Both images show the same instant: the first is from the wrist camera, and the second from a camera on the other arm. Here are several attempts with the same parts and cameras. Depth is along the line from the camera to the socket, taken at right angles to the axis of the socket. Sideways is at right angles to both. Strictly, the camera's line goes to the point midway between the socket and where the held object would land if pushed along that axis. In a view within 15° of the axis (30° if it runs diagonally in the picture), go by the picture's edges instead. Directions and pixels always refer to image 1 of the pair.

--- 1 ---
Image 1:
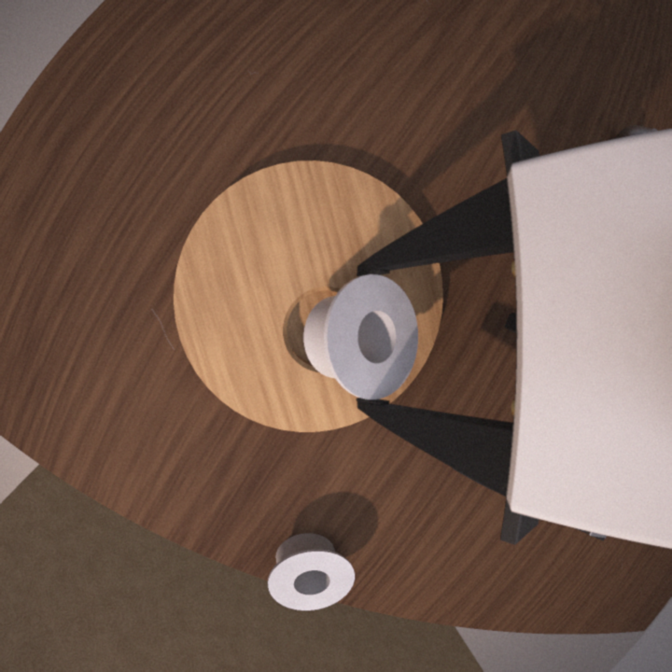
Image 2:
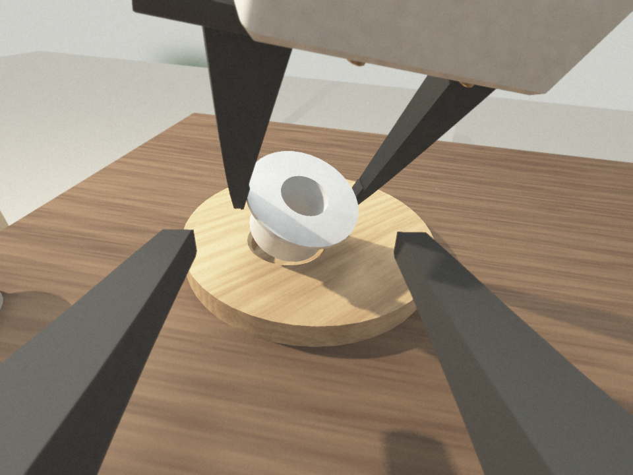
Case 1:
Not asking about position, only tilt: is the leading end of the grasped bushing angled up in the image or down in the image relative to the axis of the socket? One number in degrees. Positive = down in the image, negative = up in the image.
7
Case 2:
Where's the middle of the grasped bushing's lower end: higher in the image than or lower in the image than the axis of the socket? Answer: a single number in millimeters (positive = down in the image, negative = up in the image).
1.9
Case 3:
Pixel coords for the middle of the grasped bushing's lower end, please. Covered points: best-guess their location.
[338, 337]
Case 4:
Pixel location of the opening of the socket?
[326, 330]

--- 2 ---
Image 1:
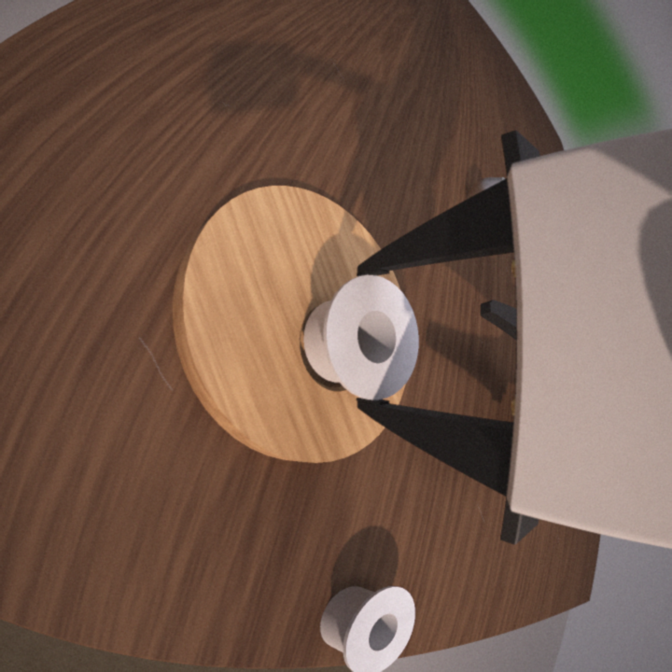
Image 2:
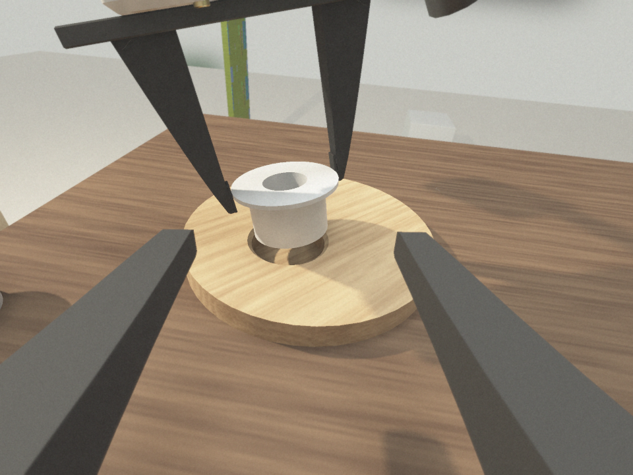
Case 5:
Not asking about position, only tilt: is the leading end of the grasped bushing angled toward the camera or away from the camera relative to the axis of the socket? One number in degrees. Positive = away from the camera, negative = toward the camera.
7
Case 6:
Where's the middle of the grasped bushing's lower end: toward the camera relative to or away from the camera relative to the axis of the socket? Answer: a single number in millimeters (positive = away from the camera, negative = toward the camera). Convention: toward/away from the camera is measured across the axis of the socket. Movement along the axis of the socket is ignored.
-1.7
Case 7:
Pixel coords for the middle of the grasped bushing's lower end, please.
[338, 340]
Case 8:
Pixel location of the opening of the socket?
[335, 347]

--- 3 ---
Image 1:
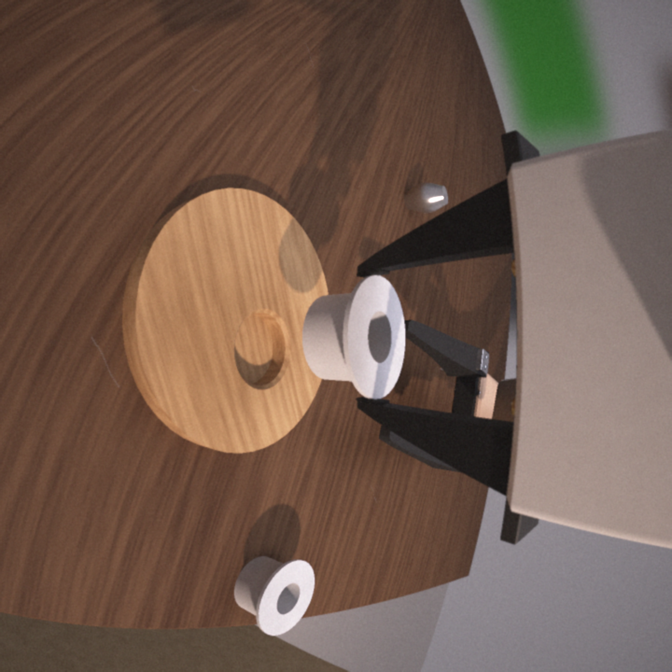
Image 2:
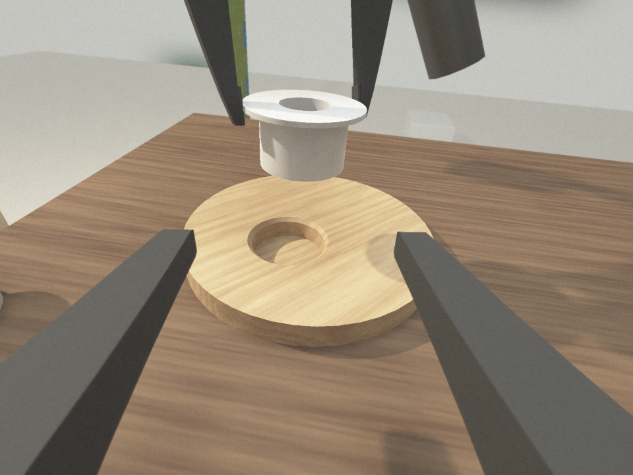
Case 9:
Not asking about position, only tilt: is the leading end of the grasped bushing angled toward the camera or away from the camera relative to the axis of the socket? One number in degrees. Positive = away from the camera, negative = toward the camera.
1
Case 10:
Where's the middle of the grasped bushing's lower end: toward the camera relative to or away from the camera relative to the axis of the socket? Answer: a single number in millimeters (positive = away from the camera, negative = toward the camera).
-1.1
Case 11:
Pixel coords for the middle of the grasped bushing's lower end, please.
[328, 337]
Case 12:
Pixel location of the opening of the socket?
[264, 349]

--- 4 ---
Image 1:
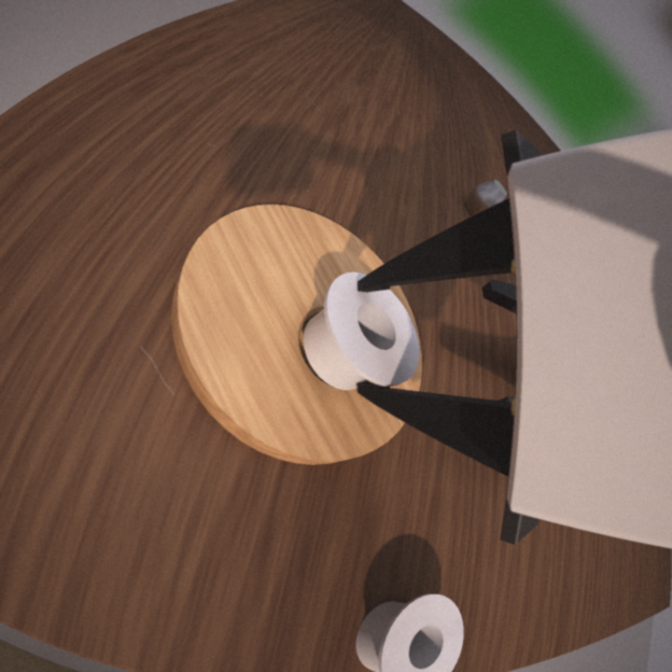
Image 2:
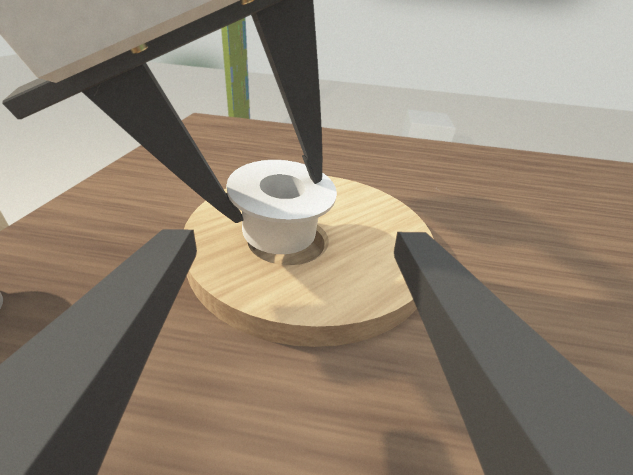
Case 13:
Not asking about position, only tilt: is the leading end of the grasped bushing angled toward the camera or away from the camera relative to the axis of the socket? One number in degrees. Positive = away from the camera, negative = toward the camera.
-5
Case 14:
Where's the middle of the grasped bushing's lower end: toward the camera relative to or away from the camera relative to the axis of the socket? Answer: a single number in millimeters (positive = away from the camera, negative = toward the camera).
-4.8
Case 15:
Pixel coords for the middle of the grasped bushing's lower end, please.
[338, 350]
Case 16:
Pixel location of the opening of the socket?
[337, 346]
